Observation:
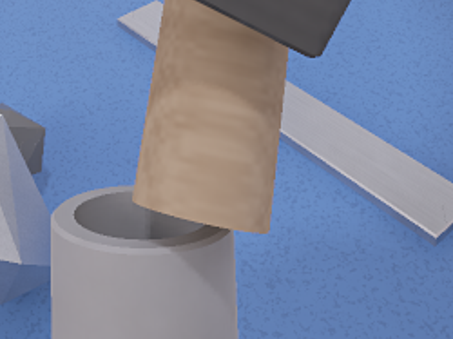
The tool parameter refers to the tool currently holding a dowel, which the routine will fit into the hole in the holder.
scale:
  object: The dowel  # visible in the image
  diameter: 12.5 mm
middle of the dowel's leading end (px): (199, 215)
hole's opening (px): (141, 213)
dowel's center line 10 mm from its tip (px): (214, 101)
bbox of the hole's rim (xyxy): [74, 191, 209, 239]
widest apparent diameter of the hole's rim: 135 px
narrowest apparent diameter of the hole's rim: 49 px
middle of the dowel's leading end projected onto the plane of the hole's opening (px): (200, 239)
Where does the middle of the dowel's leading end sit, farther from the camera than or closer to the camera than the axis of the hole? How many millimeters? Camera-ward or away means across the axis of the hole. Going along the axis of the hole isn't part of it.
6.2 mm closer
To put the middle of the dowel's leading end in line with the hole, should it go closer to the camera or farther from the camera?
farther
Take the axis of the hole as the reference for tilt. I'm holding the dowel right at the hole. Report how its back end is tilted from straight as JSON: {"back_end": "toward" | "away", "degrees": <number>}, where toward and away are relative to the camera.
{"back_end": "away", "degrees": 13.6}
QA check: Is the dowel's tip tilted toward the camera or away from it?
The tip is tilted 13.6° toward the camera.
